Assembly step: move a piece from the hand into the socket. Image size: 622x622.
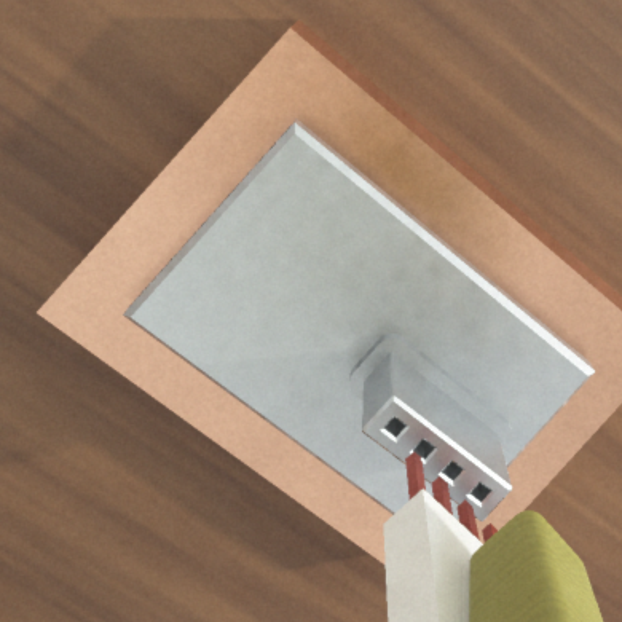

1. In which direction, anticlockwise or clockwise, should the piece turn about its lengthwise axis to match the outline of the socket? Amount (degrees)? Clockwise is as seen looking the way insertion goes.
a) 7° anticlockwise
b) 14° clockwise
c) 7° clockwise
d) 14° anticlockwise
a

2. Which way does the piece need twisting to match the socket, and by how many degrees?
Counterclockwise, 7°

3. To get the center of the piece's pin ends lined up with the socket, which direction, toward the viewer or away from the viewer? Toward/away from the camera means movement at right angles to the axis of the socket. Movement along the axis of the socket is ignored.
Toward

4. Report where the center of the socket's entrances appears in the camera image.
(438, 461)

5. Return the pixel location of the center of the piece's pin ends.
(452, 494)

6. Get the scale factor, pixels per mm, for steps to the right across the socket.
7.6

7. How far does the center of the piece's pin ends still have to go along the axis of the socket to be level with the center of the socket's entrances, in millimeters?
1.5 mm

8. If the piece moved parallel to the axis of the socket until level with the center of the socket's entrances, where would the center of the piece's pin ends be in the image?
(451, 487)

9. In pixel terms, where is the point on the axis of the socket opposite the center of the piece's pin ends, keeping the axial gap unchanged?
(439, 468)
